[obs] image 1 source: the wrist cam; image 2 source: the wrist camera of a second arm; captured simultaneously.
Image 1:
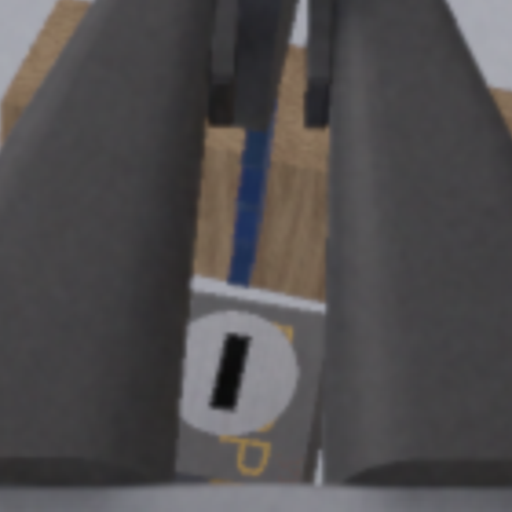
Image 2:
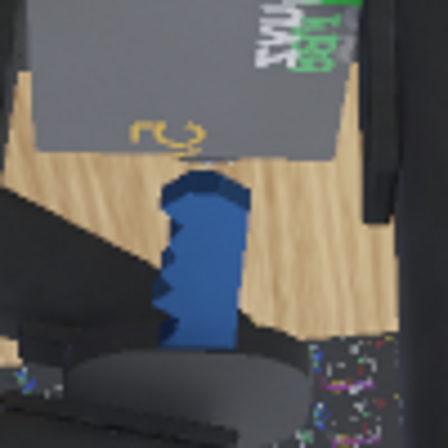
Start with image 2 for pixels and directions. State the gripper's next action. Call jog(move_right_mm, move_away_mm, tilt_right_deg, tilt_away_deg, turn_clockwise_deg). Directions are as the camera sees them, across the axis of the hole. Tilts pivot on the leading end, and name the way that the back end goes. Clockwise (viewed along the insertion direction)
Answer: jog(-0.2, 0.1, 0, 0, 0)
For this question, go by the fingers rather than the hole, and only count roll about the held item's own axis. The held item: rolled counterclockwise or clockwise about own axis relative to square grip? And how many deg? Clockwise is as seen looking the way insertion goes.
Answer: clockwise, 8.3°
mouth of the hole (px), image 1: (230, 371)
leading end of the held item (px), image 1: (241, 273)
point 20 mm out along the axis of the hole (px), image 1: (245, 254)
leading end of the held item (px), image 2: (204, 182)
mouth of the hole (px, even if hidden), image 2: (209, 81)
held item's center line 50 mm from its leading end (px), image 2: (185, 415)
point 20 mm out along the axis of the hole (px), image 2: (200, 200)
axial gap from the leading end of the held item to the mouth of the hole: 16.6 mm
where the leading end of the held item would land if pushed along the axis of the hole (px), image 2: (212, 82)
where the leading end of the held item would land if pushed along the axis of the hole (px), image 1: (229, 369)
